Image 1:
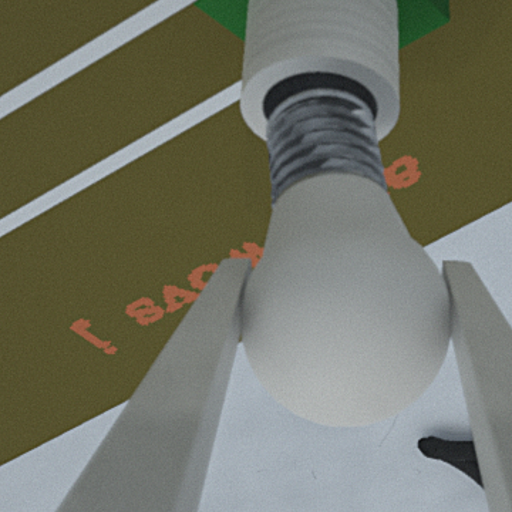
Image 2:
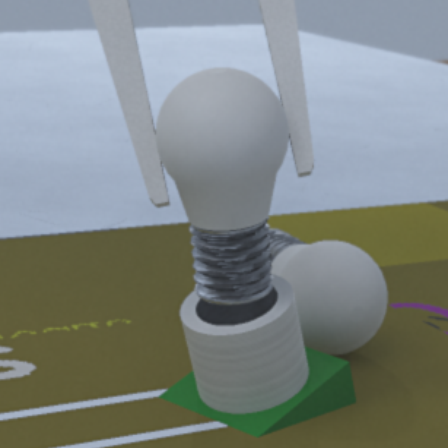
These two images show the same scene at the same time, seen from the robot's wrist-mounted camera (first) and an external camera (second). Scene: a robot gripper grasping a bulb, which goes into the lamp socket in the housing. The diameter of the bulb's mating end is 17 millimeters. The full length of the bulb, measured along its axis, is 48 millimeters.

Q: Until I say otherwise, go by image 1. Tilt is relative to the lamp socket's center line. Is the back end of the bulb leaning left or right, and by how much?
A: Right, 7°
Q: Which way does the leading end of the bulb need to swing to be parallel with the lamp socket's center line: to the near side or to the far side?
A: Near side
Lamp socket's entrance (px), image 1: (320, 109)
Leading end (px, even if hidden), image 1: (320, 125)
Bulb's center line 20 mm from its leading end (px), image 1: (334, 230)
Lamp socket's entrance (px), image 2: (236, 302)
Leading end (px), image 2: (234, 290)
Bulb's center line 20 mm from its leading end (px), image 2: (227, 201)
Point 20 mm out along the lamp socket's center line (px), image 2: (219, 221)
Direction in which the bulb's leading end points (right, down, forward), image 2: [0.05, 0.95, 0.32]
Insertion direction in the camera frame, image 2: [0.16, 0.88, 0.44]
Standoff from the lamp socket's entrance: 3.1 mm
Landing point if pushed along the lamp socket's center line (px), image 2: (237, 302)
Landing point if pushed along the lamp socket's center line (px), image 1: (320, 109)
